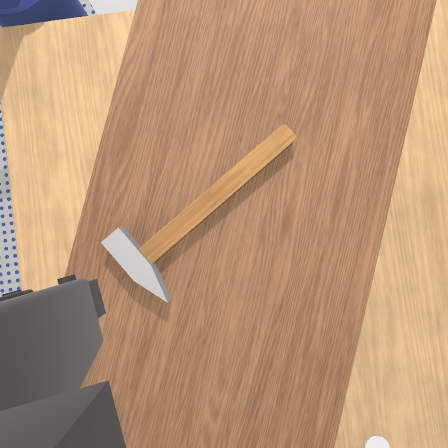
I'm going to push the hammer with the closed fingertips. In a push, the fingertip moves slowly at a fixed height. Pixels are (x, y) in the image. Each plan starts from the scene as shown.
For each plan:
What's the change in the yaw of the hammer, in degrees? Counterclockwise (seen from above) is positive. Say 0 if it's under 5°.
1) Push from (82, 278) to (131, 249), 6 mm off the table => -21
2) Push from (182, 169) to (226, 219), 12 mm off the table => -25
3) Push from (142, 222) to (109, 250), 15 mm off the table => 36
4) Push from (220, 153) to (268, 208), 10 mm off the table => -26
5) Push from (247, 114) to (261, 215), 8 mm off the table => -28
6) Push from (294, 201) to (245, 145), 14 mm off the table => 14
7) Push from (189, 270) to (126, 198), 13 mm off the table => 71
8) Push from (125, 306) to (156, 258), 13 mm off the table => 33
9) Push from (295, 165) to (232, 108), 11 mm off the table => 25
